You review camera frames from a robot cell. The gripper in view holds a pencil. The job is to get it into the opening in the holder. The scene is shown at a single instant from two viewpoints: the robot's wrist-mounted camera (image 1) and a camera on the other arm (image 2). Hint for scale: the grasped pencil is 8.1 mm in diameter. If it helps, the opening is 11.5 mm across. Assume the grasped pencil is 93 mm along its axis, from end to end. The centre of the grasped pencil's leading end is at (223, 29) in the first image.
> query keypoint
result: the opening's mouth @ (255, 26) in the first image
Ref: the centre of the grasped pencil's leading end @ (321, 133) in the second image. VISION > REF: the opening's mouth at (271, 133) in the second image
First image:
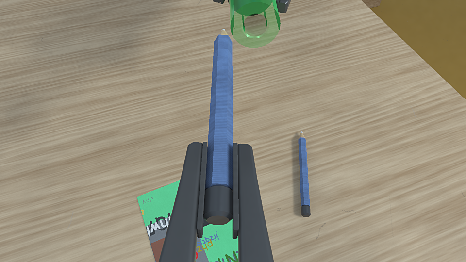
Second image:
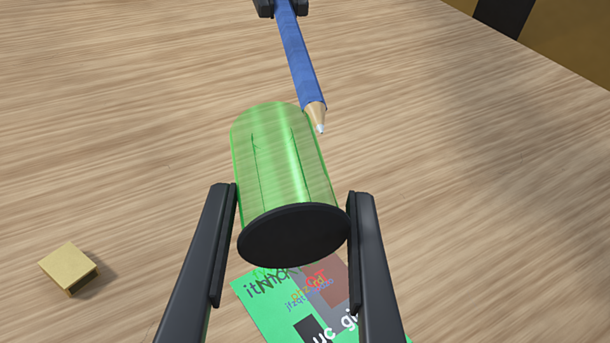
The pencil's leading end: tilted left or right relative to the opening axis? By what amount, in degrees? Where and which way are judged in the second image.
Left, 1°

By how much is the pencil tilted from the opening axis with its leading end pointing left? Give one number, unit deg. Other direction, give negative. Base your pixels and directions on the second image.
+1

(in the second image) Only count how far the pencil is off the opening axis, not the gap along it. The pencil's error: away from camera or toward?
Away from the camera.

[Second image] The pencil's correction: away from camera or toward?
Toward the camera.

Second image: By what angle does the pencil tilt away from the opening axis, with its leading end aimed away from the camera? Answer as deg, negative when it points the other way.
-1

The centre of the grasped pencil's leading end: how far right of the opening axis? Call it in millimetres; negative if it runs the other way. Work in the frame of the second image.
+13.7

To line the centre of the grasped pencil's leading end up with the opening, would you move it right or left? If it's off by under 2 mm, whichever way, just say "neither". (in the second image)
Left
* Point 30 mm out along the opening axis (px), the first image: (260, 66)
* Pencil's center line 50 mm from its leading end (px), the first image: (221, 106)
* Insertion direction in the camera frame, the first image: [-0.03, -0.76, 0.65]
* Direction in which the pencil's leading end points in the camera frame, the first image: [0.00, -0.77, 0.64]
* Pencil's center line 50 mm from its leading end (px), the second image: (292, 38)
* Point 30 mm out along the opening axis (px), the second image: (256, 68)
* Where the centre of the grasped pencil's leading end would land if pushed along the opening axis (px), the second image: (322, 133)
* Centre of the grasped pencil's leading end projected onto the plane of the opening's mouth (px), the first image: (223, 29)
